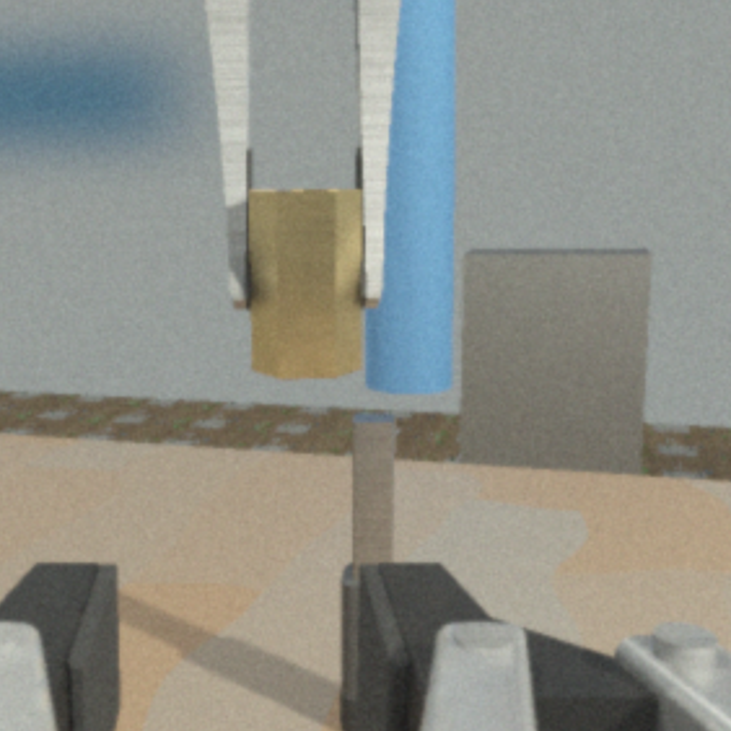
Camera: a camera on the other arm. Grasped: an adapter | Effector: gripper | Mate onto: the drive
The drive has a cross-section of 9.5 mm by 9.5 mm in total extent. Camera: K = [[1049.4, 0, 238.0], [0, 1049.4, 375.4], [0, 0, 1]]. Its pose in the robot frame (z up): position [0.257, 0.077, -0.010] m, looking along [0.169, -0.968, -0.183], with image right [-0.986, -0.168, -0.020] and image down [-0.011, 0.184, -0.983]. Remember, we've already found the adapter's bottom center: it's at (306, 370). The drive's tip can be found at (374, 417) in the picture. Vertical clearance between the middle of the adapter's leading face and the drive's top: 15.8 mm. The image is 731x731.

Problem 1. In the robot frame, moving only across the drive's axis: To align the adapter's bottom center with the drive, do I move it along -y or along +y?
-y
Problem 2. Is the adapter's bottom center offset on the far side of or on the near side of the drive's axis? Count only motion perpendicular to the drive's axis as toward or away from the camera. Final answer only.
near side
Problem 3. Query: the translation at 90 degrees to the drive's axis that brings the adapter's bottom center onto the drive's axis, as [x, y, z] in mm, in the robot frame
[-13.2, -25.3, 0.0]
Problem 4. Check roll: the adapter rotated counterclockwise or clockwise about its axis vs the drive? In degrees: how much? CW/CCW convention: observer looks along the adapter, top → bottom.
counterclockwise, 7 degrees
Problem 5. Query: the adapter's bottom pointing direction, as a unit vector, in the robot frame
[0.00, 0.00, -1.00]
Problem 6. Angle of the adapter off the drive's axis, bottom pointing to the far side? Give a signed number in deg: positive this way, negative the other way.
0
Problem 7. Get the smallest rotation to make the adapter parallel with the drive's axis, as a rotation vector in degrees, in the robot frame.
[0, 0, 0]
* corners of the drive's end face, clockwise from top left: (355, 413), (395, 413), (394, 422), (352, 422)
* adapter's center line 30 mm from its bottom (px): (305, 227)
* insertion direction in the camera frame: [0.02, 0.98, 0.18]
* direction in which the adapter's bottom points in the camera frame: [0.02, 0.98, 0.18]
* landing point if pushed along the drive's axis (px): (307, 443)
